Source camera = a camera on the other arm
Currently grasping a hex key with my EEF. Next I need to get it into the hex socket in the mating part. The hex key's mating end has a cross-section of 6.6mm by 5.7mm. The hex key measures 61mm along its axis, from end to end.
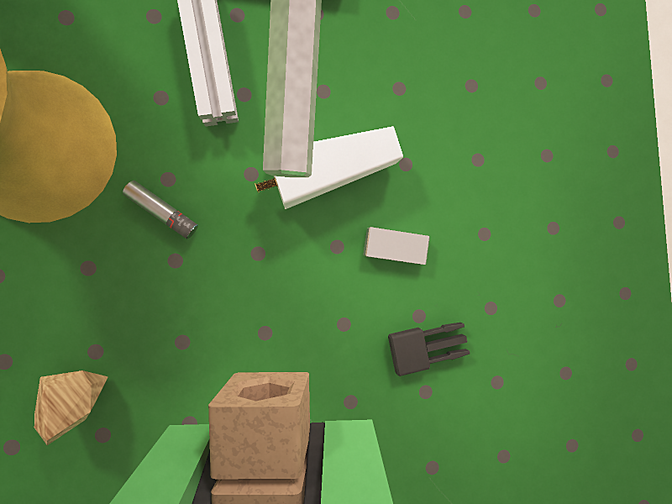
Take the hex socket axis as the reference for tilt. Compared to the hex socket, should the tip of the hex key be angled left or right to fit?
Right.
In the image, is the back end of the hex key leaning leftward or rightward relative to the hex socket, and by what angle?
Rightward, 4°
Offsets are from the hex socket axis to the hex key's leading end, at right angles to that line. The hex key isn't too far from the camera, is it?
No, it isn't.
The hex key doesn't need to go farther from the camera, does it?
Yes, it does.
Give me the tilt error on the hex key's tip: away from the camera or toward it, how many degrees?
Away from the camera, 3°
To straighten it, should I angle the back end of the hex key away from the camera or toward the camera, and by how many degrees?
Away from the camera, 3 degrees
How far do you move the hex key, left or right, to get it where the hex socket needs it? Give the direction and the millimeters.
3.8 mm left
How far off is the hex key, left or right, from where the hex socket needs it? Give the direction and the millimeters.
3.8 mm right
